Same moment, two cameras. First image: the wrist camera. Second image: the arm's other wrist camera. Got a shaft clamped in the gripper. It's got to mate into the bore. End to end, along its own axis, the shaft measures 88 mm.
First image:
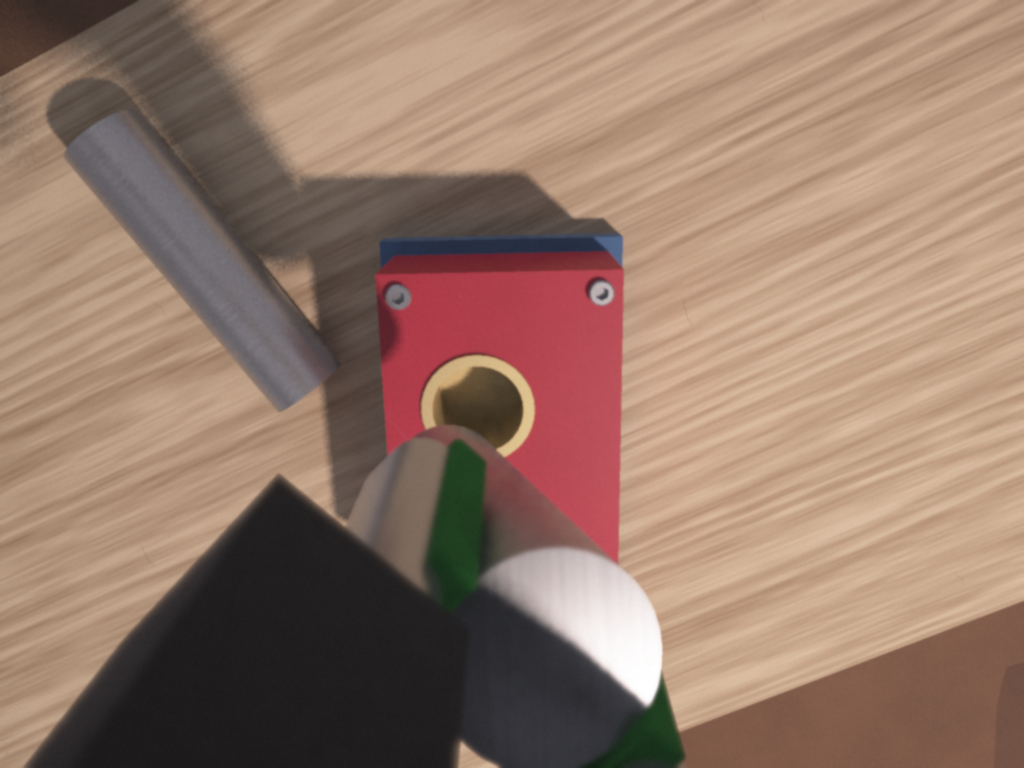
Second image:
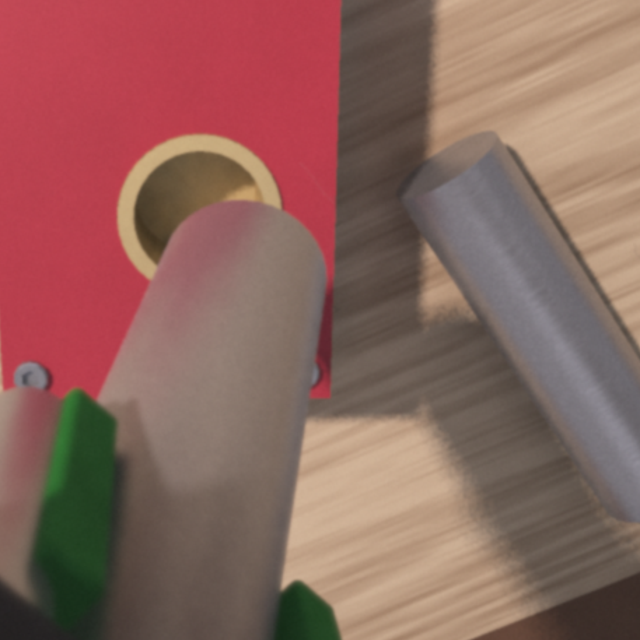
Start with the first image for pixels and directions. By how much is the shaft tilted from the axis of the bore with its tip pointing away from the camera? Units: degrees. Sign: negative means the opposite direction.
13
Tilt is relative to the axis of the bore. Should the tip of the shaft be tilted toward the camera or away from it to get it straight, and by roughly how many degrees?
Toward the camera, 13°
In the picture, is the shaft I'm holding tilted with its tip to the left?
Yes
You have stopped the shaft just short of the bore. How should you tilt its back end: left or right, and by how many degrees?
Left, 9°
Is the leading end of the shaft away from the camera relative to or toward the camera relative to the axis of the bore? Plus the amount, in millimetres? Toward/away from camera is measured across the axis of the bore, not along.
away, 1 mm
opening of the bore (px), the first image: [477, 410]
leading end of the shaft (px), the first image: [447, 480]
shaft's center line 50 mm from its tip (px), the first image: [487, 551]
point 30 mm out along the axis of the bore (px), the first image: [472, 453]
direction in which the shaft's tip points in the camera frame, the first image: [-0.20, -0.09, 0.98]
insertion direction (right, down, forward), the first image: [0.00, -0.29, 0.96]
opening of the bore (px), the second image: [199, 216]
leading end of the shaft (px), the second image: [243, 276]
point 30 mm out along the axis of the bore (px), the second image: [207, 258]
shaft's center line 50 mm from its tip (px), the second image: [179, 491]
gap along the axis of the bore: 43 mm
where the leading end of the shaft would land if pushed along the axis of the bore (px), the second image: [225, 213]
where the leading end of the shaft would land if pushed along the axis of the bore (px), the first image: [460, 412]
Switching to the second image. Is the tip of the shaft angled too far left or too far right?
Too far right
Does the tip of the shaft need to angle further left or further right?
Further left
